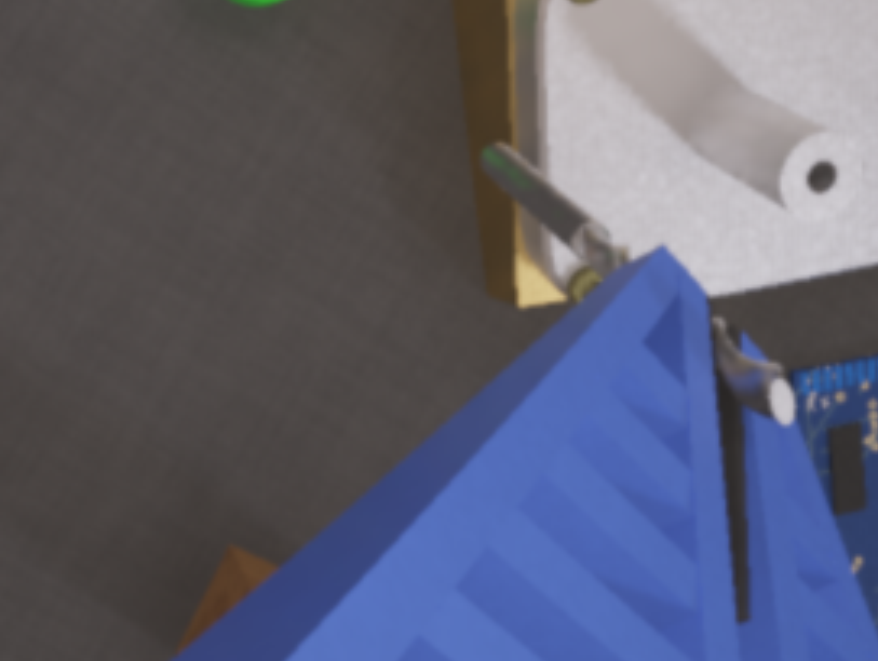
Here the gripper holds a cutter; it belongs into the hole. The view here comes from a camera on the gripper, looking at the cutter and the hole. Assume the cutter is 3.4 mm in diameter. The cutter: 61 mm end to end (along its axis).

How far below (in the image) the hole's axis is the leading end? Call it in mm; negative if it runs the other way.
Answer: -9.6

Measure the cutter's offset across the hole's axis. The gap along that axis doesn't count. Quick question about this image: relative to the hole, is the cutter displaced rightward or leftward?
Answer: It's displaced leftward.

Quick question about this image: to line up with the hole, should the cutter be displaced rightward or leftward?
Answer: It should be displaced rightward.

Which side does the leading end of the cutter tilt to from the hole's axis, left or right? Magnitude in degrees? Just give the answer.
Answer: 1° right

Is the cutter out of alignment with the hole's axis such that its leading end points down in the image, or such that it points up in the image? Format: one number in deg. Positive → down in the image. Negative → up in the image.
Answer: 2

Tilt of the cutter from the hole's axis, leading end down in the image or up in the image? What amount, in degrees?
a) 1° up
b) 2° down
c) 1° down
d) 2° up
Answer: b
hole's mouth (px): (821, 177)
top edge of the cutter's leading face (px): (495, 142)
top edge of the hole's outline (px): (822, 160)
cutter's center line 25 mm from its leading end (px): (583, 234)
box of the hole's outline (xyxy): [806, 160, 837, 194]

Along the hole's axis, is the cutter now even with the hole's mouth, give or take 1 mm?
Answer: no
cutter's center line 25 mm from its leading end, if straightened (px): (590, 241)
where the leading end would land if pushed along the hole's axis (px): (476, 141)
